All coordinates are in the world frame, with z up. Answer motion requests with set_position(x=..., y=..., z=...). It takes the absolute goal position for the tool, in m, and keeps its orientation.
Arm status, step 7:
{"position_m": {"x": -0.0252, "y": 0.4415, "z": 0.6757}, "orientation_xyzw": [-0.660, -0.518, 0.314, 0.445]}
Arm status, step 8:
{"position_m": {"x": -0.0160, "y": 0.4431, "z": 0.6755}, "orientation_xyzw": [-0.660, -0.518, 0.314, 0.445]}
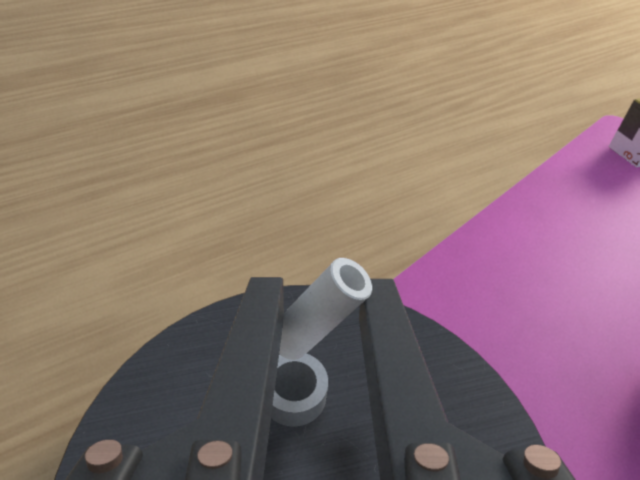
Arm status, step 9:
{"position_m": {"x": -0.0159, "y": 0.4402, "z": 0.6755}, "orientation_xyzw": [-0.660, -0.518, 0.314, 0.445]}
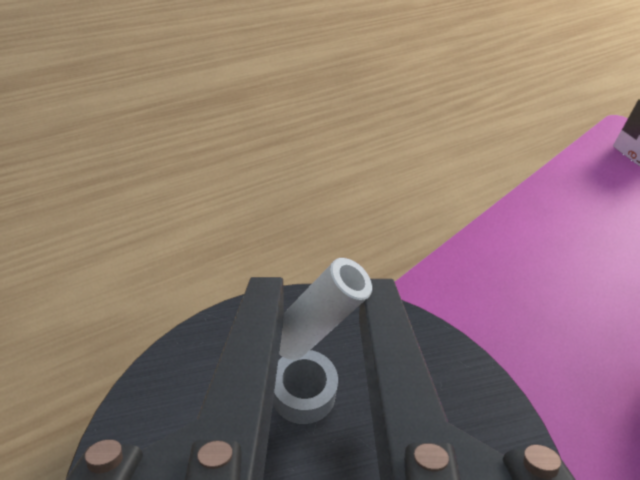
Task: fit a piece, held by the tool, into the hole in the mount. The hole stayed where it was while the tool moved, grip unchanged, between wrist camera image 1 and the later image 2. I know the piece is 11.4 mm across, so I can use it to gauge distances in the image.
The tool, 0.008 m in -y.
set_position(x=-0.0159, y=0.4322, z=0.6755)
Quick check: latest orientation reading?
[-0.660, -0.518, 0.314, 0.445]
